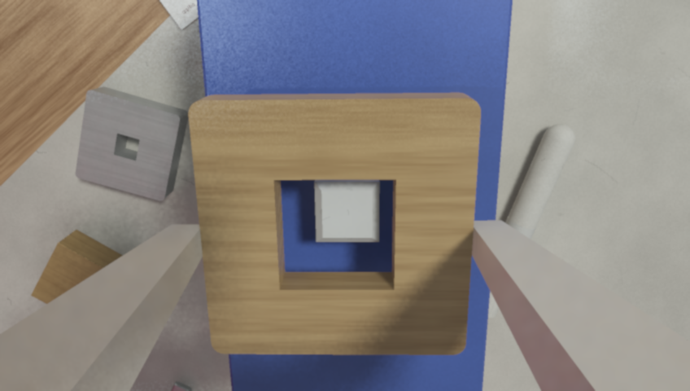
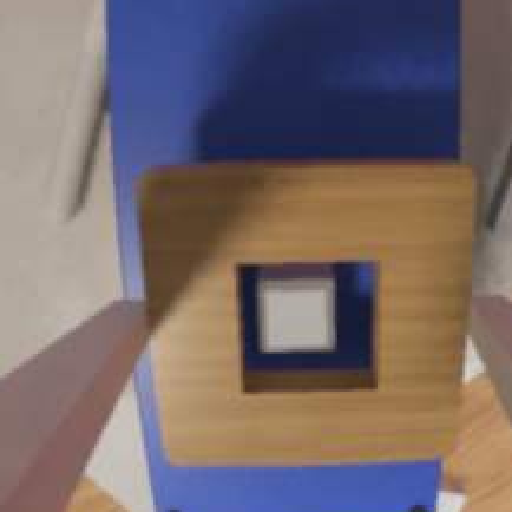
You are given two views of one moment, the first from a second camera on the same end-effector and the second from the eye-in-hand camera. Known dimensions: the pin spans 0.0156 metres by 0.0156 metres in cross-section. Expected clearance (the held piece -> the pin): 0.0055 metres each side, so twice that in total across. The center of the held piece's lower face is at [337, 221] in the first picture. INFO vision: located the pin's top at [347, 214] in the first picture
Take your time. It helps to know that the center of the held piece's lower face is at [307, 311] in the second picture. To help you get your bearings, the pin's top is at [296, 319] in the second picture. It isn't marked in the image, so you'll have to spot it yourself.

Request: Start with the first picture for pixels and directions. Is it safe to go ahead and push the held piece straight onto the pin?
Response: Yes. It's lined up and straight, so guide it straight on.
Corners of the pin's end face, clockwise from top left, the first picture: [321, 190], [372, 190], [372, 237], [322, 237]
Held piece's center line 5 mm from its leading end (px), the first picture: [336, 229]
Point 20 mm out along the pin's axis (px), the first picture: [345, 247]
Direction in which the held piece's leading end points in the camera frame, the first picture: [0.03, -0.30, 0.95]
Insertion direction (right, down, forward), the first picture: [0.03, -0.31, 0.95]
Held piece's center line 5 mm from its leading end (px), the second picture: [308, 320]
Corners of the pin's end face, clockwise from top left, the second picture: [265, 291], [325, 290], [326, 345], [268, 347]
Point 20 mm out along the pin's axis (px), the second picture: [297, 361]
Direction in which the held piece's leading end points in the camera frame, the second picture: [-0.04, -0.29, 0.96]
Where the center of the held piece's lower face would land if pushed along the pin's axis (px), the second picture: [307, 311]
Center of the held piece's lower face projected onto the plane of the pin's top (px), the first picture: [337, 221]
